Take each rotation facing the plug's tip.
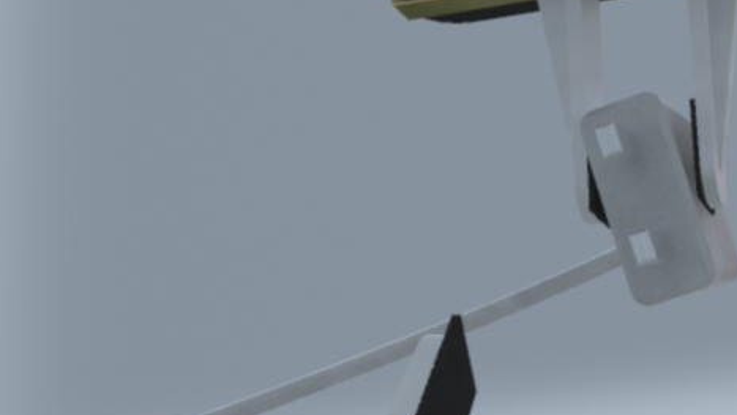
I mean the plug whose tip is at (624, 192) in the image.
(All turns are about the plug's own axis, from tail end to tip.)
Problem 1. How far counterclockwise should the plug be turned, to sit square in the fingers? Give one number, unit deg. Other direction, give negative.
-11

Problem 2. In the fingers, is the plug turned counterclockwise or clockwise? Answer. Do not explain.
counterclockwise
